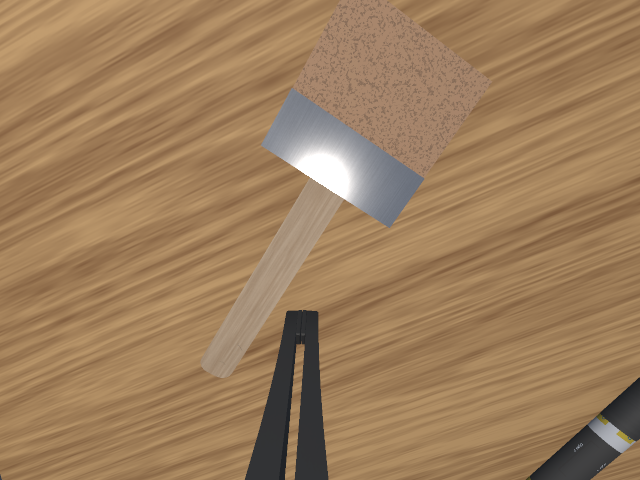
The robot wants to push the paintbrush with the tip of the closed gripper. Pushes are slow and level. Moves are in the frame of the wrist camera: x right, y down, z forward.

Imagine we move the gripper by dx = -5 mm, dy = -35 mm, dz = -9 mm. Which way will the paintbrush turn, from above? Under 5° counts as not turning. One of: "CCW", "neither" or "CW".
CW

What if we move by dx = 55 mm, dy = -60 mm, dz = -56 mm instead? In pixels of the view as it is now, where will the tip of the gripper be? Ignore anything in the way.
[473, 169]

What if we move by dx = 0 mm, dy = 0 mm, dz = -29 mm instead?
[298, 336]
